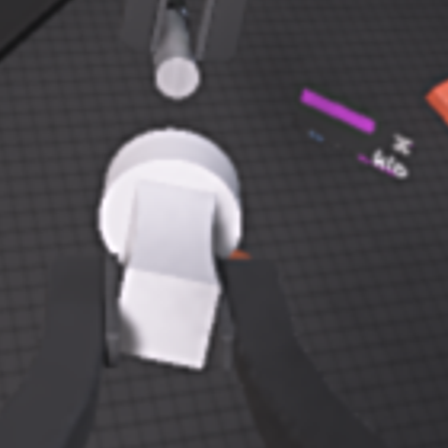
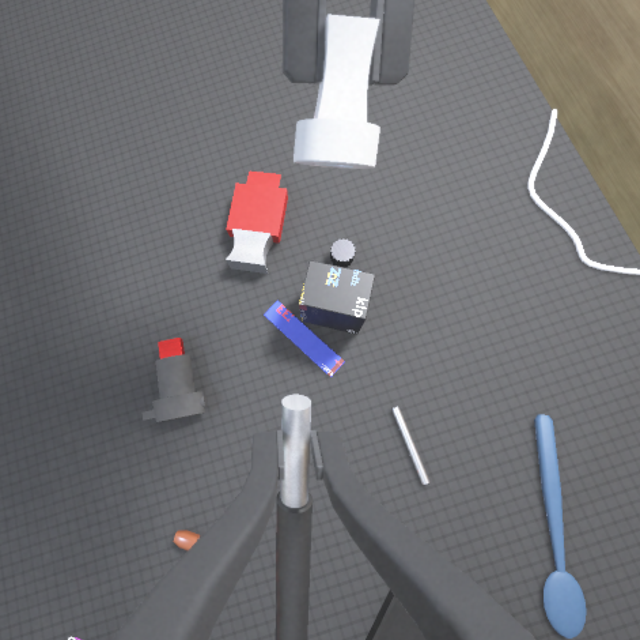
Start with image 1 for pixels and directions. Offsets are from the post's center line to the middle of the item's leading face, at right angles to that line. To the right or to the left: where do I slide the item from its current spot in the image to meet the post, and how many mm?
To the right, 4 mm
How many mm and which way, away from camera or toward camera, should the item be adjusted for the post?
9 mm away from the camera.
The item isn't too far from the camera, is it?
No, it isn't.
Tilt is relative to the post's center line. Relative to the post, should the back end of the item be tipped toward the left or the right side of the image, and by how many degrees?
Toward the right side, 6 degrees
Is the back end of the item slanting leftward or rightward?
It slants leftward.
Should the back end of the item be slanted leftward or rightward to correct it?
It should be slanted rightward.
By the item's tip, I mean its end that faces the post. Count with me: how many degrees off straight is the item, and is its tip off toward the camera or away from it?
3 degrees, toward the camera.
